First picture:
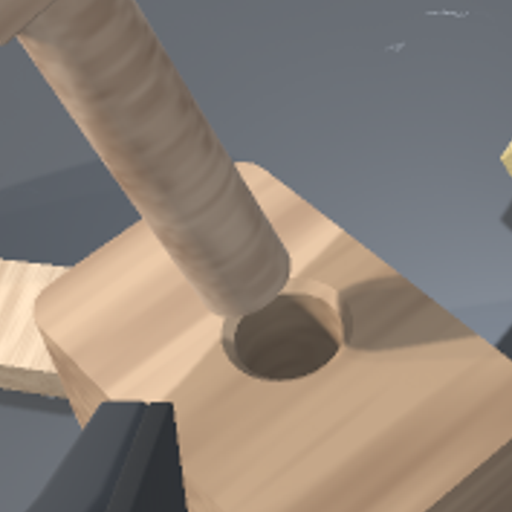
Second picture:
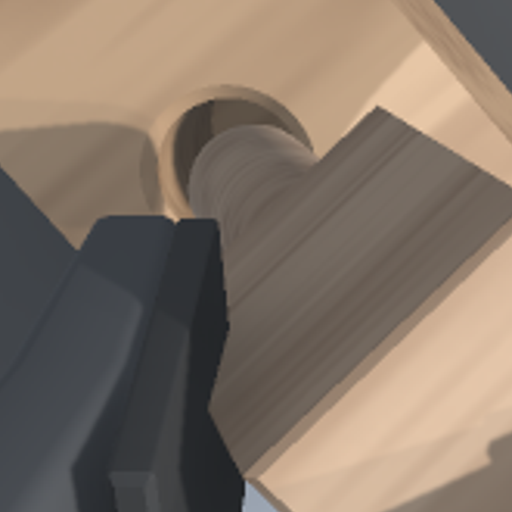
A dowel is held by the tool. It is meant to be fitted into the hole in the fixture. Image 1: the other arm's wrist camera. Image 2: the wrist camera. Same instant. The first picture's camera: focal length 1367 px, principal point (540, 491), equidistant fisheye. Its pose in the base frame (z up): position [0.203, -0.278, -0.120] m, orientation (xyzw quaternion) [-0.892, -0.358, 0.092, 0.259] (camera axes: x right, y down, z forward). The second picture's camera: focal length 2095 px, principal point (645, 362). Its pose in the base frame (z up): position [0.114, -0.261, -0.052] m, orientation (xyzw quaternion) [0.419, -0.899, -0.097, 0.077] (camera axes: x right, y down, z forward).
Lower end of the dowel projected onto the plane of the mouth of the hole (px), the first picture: (258, 331)
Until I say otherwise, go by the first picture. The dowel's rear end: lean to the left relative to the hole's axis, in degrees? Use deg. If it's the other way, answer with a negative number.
+15
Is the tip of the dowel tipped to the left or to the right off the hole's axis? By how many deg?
15° right
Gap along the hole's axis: 10.4 mm
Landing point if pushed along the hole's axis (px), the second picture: (267, 172)
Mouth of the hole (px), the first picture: (286, 328)
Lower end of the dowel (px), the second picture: (254, 189)
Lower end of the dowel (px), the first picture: (246, 278)
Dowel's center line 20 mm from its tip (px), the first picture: (173, 168)
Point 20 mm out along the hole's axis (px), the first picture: (265, 219)
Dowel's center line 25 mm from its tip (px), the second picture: (301, 239)
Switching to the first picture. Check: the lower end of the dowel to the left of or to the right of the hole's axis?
Left
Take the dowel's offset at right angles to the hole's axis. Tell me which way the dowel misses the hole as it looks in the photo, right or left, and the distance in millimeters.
Left, 3.6 millimeters
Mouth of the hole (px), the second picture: (229, 173)
